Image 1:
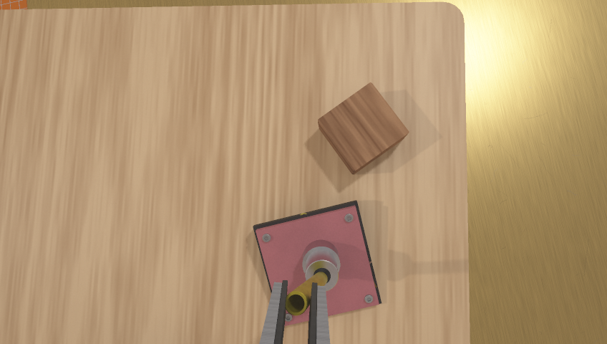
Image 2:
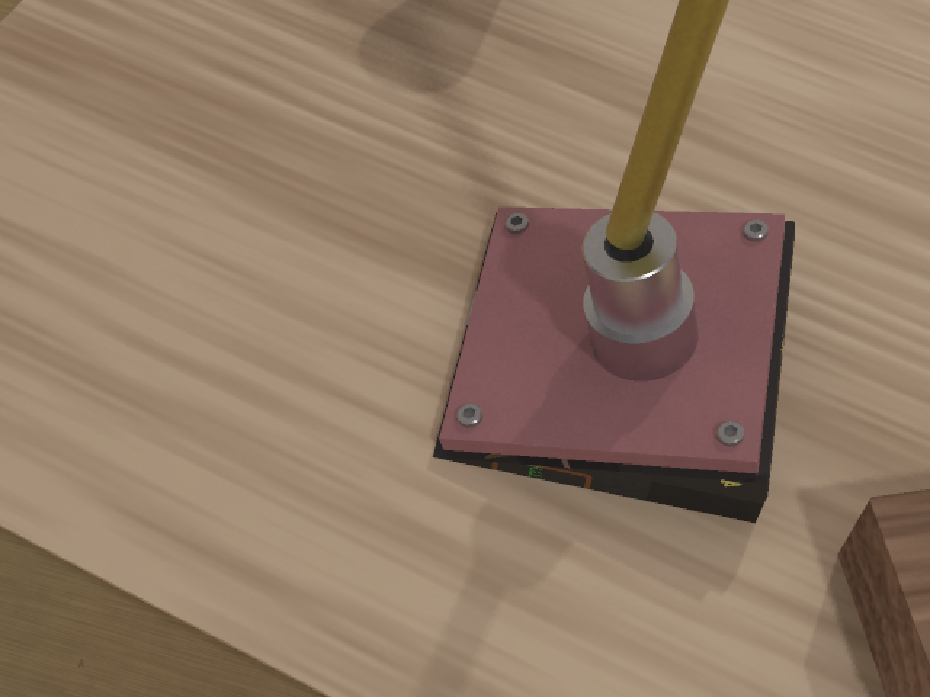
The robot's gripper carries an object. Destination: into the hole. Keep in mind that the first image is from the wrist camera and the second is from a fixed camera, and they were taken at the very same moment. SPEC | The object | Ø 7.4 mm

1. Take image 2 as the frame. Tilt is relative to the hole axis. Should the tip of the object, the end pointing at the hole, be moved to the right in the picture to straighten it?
Yes
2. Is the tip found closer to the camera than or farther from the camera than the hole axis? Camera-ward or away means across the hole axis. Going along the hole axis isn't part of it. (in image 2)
farther
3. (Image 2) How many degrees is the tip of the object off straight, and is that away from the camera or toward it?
3°, away from the camera
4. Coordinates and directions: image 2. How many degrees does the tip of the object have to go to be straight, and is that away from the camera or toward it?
3°, toward the camera
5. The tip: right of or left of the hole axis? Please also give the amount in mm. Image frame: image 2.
0.5 mm left
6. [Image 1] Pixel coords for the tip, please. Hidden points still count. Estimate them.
(320, 278)
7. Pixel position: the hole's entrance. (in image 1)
(322, 276)
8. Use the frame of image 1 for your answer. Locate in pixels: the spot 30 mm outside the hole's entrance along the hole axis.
(323, 301)
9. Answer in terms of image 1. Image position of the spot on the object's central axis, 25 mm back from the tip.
(316, 283)
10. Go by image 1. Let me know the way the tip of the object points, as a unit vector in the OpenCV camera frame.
[0.13, 0.18, 0.98]
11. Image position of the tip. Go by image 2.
(624, 234)
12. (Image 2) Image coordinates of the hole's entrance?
(628, 243)
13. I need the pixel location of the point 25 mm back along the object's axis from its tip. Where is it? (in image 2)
(655, 144)
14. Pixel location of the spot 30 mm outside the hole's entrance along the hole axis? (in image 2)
(610, 131)
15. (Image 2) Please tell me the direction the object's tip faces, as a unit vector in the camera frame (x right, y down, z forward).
[-0.12, 0.56, 0.82]
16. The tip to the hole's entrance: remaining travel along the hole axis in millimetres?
1.3 mm
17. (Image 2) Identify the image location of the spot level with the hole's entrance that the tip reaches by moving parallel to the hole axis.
(625, 239)
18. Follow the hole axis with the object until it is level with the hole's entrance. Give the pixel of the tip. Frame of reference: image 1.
(320, 277)
